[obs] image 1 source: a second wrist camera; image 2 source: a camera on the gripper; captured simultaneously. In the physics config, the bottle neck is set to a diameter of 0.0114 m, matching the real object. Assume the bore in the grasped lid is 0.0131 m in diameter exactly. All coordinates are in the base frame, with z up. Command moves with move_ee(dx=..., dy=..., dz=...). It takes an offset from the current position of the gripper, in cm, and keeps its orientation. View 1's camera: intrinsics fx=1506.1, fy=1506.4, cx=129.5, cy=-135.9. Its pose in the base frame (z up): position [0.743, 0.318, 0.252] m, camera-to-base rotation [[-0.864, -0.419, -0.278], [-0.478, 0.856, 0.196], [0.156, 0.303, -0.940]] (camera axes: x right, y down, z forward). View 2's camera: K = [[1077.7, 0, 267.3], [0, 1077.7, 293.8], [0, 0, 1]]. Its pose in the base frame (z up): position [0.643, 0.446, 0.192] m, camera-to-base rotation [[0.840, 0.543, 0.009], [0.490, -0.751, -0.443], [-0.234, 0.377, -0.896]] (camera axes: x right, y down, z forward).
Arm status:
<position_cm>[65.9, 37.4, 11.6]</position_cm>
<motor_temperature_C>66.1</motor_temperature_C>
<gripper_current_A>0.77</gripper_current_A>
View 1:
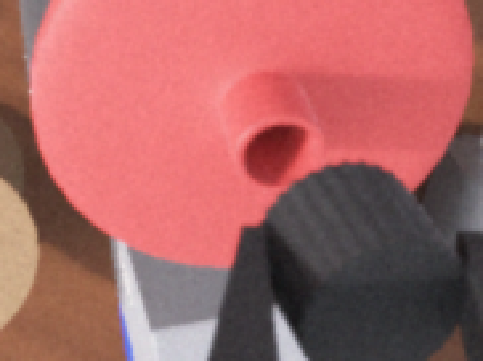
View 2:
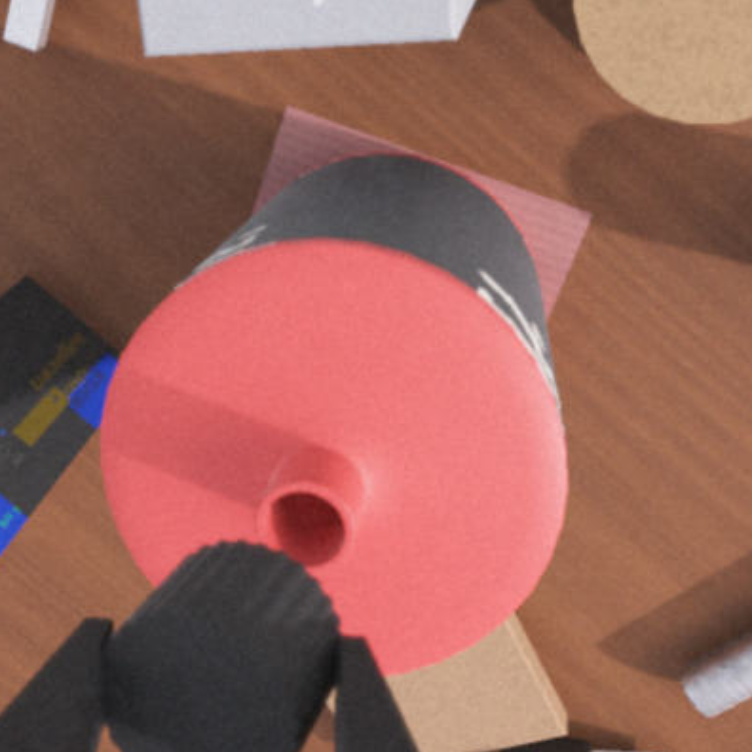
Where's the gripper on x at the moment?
65.9
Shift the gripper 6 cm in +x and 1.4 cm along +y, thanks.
move_ee(dx=6.0, dy=1.4, dz=0.0)
